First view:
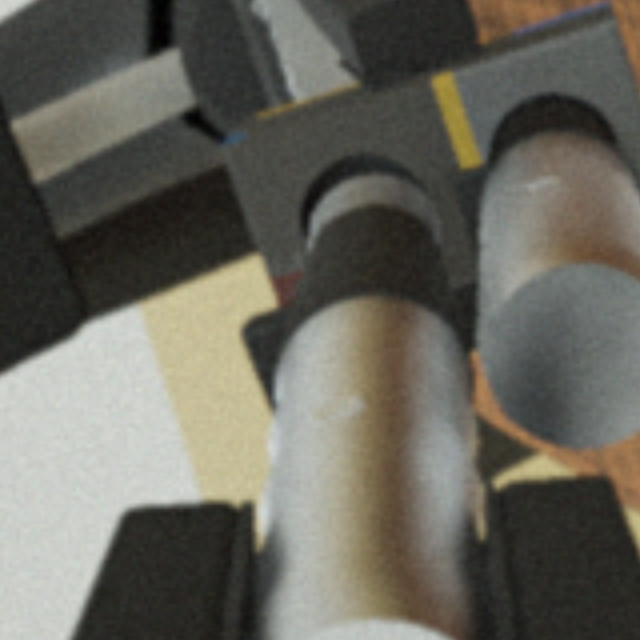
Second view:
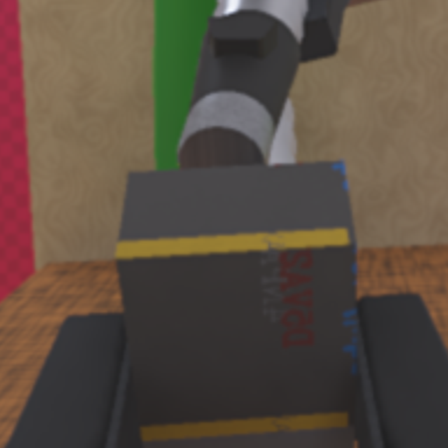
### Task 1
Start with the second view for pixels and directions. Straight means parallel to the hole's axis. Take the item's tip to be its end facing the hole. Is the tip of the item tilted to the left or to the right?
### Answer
The tip is tilted to the left.
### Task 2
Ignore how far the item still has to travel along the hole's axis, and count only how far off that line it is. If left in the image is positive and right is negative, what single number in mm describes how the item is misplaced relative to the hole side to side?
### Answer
+4 mm
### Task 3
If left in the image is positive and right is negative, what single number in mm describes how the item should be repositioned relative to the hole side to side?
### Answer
-4 mm
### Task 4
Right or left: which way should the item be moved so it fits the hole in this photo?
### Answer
right
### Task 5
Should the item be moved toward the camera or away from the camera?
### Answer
toward the camera
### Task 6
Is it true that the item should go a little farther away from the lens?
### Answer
No
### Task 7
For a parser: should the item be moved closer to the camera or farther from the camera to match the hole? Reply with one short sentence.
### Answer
It should be moved closer to the camera.
